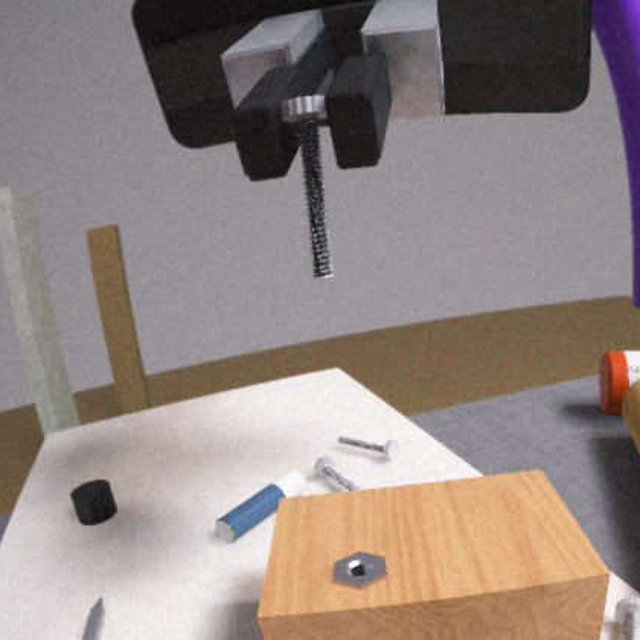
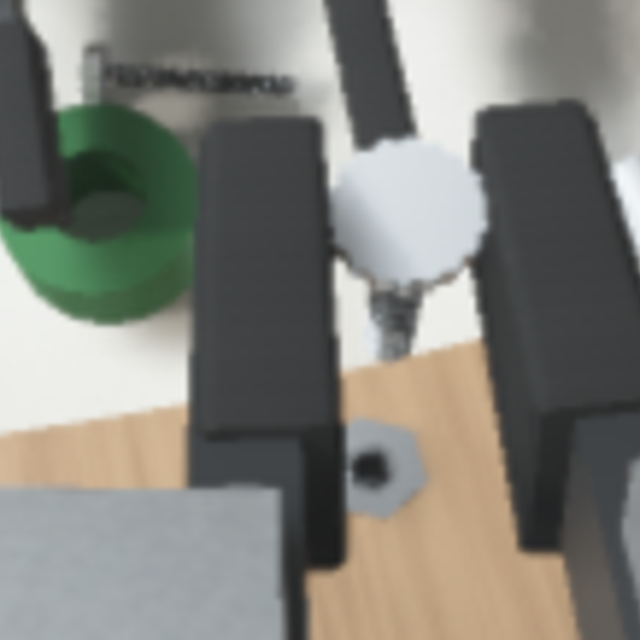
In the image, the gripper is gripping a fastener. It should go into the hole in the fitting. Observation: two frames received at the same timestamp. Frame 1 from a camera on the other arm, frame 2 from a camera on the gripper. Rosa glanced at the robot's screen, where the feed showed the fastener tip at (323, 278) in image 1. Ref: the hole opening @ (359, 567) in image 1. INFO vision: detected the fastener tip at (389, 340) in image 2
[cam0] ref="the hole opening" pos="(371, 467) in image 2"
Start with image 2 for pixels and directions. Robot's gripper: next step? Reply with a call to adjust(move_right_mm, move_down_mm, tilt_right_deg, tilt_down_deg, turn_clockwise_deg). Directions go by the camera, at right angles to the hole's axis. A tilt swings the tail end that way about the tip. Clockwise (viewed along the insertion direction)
adjust(0.0, 0.1, 0, 0, 0)

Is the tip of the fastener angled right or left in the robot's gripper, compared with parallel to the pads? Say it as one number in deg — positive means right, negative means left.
0
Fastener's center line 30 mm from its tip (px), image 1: (307, 116)
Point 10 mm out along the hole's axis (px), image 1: (354, 530)
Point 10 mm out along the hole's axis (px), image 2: (373, 453)
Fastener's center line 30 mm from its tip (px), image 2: (405, 224)
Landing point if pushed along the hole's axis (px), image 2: (371, 467)
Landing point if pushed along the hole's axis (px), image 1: (359, 568)
